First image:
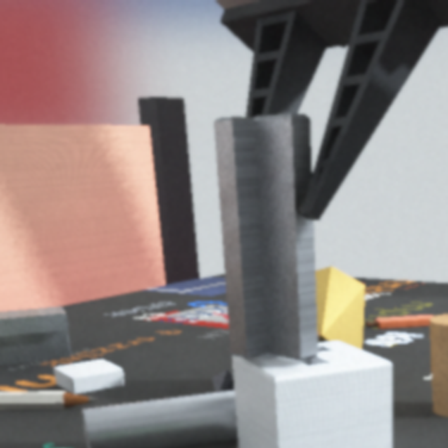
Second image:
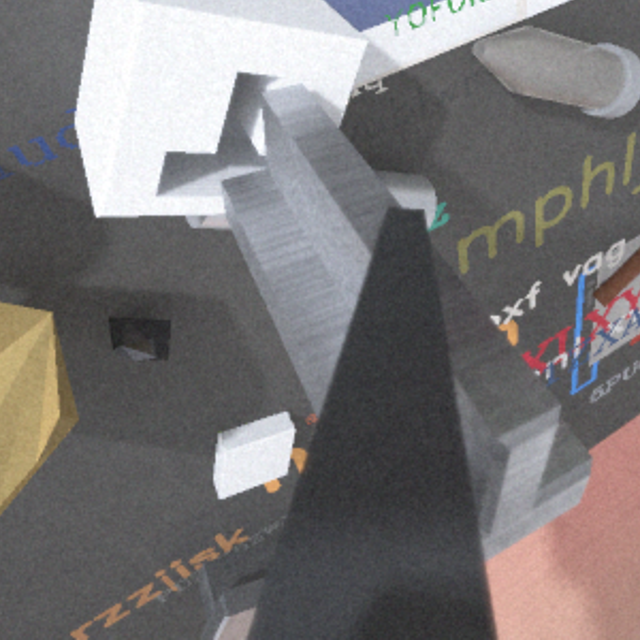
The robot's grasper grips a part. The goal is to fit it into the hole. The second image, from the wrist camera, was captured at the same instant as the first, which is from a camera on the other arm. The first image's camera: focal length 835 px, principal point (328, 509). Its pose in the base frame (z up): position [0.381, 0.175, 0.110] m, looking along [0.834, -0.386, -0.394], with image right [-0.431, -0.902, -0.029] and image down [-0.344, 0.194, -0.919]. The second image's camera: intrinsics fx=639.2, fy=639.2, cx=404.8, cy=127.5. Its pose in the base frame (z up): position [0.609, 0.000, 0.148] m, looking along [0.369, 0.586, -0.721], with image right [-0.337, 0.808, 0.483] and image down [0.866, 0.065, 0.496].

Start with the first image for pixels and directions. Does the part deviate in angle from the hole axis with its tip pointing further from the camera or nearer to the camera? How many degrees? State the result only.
0°

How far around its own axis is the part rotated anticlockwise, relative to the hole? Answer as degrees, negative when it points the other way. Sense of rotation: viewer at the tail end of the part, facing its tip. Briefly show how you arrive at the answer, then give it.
Across its tip, its midline runs from (257, 360) to (308, 348)
Matched to the hole, that would run from (251, 358) to (315, 350)
So it's rolled about 20° anticlockwise
Answer: 20

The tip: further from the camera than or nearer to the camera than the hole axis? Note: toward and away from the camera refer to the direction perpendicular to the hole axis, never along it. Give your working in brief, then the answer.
The first image: tip at (283, 354), hole at (303, 356)
The second image: tip at (283, 143), hole at (242, 138)
Let g be the gap along the axis, d the offset away from the first image's camera, and s the offset to the right in the first image
s ≈ -7.5 mm
In the first image it looks 1.0 mm out along the axis: 0.98 g + 0.22 d = 1.0
In the second image it looks 6.7 mm across the axis (right is positive): -0.88 d - 0.47 s = 6.7
Solving: g = 1.8 mm, d = -3.6 mm
Answer: Nearer
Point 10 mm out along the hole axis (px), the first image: (302, 330)
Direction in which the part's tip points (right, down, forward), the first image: [0.03, 0.92, 0.39]
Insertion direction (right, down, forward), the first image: [0.03, 0.92, 0.39]
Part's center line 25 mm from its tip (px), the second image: (330, 214)
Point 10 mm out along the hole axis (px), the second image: (258, 164)
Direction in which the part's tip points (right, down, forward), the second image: [-0.48, -0.50, 0.72]
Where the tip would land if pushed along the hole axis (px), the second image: (280, 138)
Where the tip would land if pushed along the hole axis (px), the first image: (284, 359)
